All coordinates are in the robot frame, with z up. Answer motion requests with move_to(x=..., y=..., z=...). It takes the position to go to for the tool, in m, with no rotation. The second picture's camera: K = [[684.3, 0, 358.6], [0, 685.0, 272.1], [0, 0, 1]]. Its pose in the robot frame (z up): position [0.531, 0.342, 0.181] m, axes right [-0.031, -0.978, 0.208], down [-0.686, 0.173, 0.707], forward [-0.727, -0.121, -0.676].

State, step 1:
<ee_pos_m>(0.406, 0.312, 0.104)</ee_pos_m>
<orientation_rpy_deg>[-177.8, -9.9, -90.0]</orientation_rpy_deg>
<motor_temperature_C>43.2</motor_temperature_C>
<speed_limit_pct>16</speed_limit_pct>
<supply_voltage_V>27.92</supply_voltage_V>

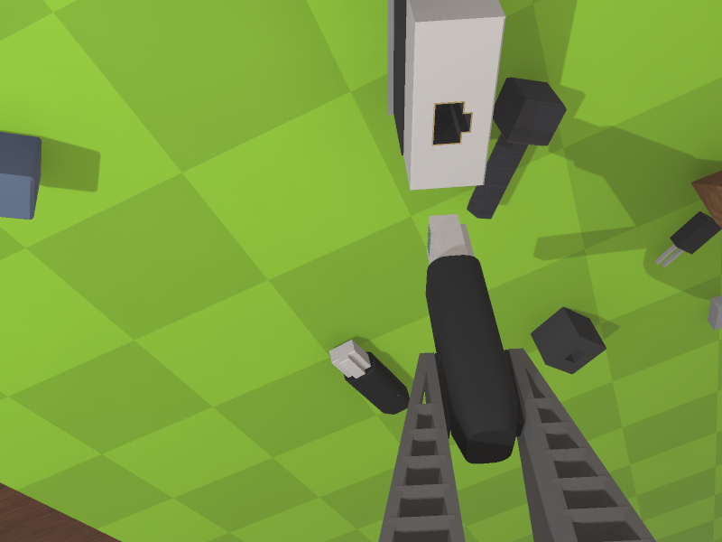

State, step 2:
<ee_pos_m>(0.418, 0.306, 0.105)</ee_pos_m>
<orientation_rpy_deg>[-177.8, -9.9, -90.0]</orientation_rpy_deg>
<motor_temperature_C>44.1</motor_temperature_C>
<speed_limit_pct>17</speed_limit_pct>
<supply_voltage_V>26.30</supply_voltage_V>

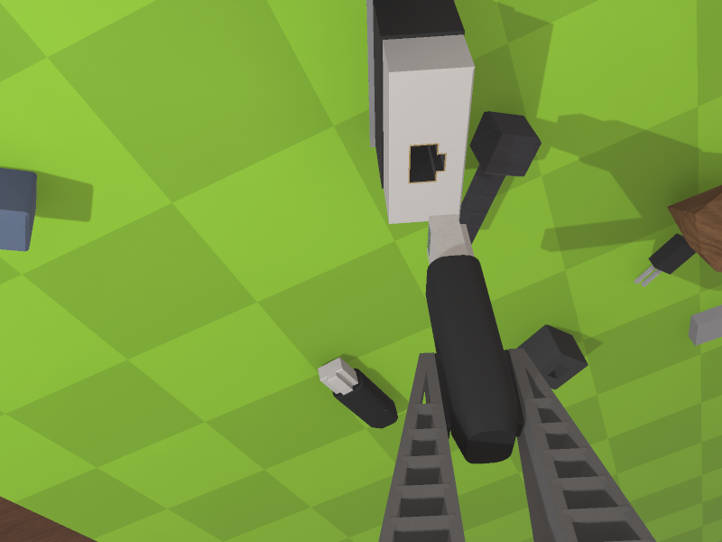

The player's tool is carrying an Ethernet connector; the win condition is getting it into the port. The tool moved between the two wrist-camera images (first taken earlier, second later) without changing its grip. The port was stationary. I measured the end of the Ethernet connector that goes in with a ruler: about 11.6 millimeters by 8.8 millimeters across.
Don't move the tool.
move_to(x=0.418, y=0.306, z=0.105)
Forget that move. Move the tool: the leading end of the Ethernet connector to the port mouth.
move_to(x=0.417, y=0.303, z=0.077)
